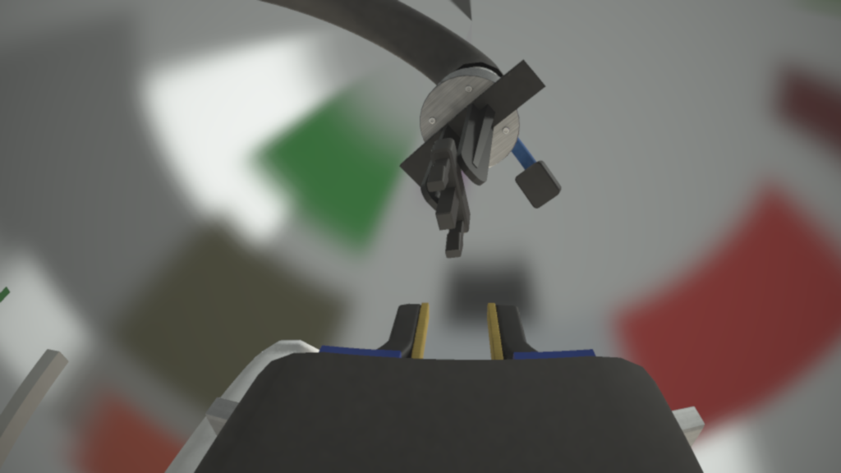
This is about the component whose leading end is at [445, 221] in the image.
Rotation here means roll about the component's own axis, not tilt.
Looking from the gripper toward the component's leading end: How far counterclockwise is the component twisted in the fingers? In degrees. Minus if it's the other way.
30

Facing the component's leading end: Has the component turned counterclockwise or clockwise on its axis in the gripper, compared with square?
clockwise

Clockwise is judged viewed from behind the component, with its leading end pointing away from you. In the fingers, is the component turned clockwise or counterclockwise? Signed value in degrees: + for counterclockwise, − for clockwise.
30
